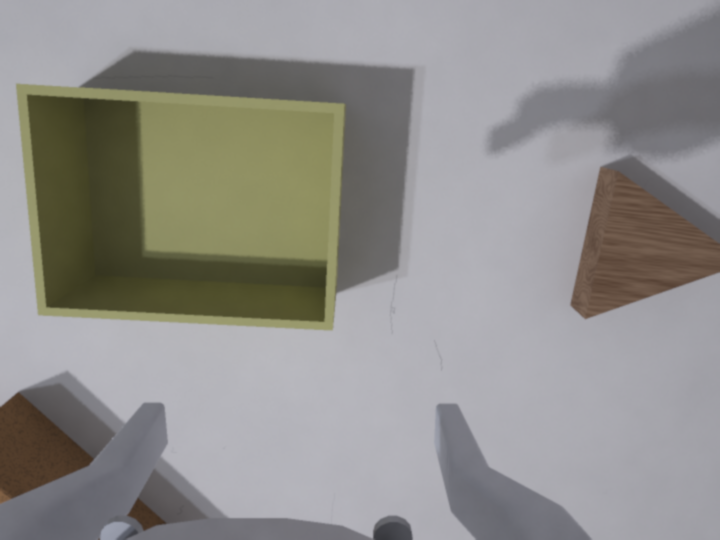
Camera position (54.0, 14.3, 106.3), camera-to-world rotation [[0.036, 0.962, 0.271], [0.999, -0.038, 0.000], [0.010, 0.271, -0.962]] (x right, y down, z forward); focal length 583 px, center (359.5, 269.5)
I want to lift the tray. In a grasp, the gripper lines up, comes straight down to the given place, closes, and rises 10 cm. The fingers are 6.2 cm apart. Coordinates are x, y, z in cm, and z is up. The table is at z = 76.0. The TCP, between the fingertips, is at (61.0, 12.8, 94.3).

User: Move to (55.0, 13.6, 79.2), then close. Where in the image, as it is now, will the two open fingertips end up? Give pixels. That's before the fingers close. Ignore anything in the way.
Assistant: (271, 128) and (408, 129)

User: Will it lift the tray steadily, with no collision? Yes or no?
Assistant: Yes
